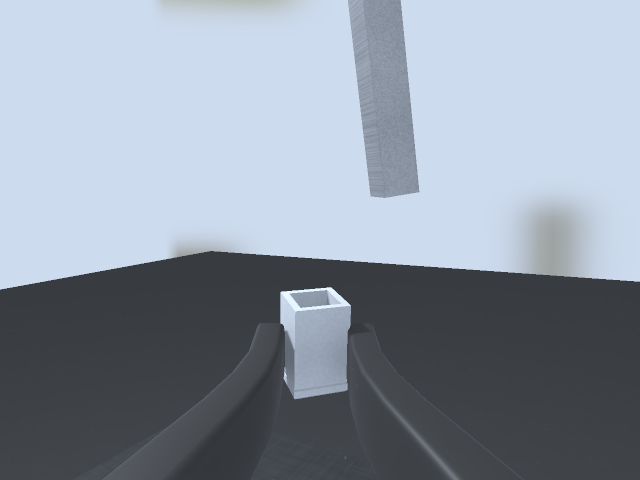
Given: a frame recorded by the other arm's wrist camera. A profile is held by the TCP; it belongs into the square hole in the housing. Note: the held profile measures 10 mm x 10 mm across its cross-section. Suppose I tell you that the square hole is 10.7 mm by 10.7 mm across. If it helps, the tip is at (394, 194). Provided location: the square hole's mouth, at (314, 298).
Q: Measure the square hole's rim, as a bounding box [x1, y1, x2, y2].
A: [289, 290, 341, 307]
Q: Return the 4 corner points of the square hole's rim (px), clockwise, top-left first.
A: (289, 293), (327, 290), (341, 303), (300, 307)
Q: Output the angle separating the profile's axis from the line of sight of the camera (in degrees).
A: 84
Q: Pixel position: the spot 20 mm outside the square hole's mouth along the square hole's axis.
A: (316, 222)
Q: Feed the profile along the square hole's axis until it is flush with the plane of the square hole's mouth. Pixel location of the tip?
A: (388, 289)
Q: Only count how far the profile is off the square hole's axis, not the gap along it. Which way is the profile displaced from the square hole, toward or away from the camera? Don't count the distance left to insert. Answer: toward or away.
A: away
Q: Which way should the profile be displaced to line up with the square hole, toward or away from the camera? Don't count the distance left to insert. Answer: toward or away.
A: toward
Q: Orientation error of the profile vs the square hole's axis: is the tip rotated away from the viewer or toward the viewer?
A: Toward
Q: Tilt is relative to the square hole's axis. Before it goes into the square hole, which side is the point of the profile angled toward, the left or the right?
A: It's angled toward the right.
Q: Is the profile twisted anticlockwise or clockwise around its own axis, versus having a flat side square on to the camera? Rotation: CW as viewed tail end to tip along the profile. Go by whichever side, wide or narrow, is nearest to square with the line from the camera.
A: Anticlockwise
